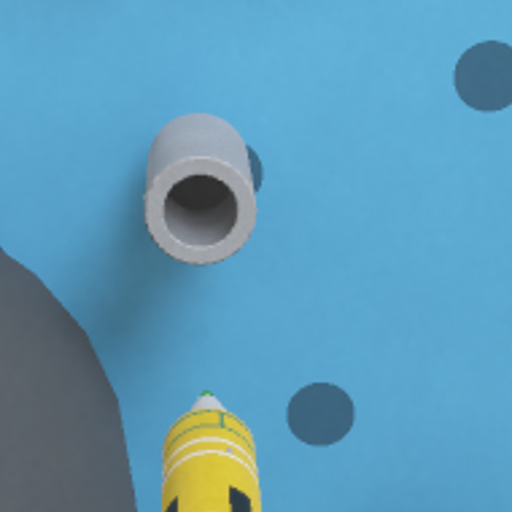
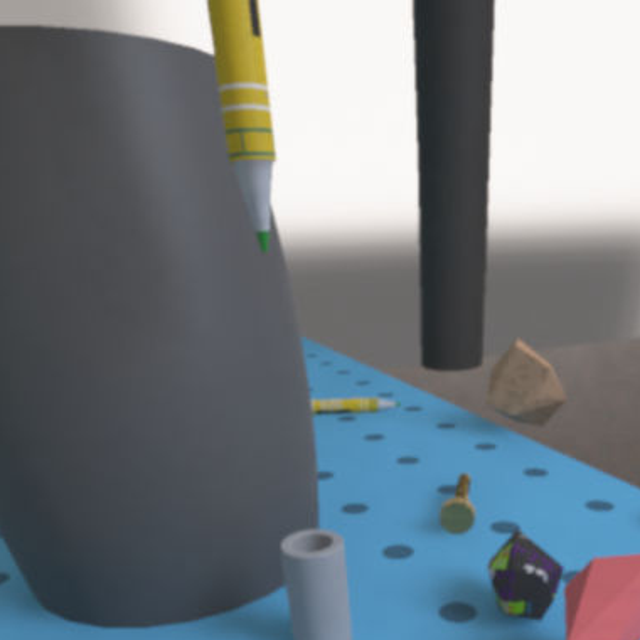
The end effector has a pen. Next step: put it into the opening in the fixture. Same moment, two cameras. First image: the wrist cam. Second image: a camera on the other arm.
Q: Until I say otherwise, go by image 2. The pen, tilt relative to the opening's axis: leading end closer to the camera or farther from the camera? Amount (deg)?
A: 0.0°

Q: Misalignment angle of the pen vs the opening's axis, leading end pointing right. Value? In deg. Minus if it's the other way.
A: 0.0
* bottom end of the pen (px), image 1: [206, 393]
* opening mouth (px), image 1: [200, 211]
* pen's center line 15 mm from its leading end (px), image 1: [208, 447]
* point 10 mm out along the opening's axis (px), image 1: [201, 229]
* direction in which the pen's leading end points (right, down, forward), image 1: [0.02, -0.24, 0.97]
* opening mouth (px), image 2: [311, 542]
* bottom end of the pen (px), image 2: [265, 252]
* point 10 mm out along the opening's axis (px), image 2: [307, 508]
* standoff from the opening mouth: 70 mm
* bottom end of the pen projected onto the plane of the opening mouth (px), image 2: [302, 542]
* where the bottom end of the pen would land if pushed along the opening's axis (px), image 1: [199, 228]
